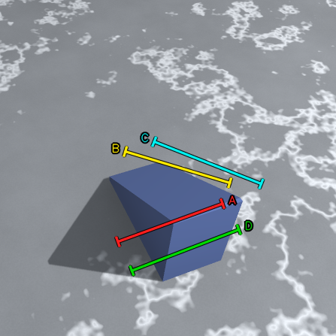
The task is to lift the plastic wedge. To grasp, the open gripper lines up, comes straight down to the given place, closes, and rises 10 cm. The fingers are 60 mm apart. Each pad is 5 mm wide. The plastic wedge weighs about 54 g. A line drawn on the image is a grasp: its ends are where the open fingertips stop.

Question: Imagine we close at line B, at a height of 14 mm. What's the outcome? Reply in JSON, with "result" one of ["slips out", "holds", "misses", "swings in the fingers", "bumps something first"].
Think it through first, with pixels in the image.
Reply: Open fingertips: (125, 151) and (229, 182)
Way in: clear.
The fingers overlap it by 1 mm from their tips.
They meet a corner or a slope.
That's too steep for friction to hold.
Answer: {"result": "slips out"}
